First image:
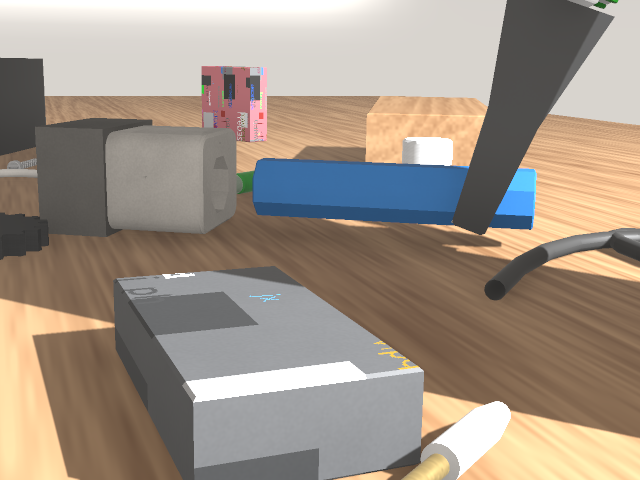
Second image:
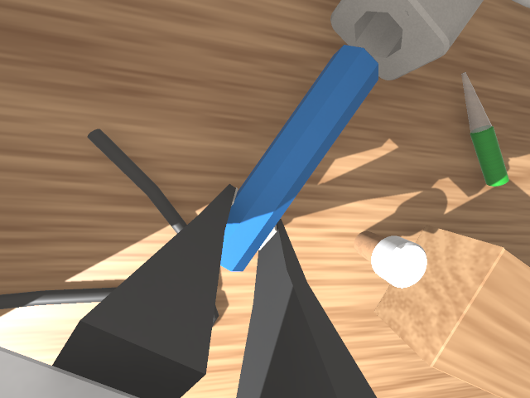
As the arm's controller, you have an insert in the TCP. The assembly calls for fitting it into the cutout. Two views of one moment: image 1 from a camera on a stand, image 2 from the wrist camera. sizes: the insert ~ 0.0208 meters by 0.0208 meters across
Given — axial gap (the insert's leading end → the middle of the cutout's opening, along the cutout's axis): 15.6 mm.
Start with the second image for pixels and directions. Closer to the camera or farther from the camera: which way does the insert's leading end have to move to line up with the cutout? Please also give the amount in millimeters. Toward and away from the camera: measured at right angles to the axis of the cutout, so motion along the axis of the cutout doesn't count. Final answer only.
0.0 mm
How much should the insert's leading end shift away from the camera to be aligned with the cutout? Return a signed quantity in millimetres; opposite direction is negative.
0.0
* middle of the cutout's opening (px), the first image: [220, 184]
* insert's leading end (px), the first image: [259, 186]
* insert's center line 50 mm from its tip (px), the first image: [390, 192]
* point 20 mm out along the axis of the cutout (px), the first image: [270, 186]
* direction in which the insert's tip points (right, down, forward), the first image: [-0.98, -0.06, 0.19]
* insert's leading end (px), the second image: [356, 66]
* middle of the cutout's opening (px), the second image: [377, 36]
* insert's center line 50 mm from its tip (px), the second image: [290, 160]
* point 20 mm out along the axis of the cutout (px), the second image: [350, 74]
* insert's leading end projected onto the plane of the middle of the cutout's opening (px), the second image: [377, 36]
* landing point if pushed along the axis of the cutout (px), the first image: [220, 184]
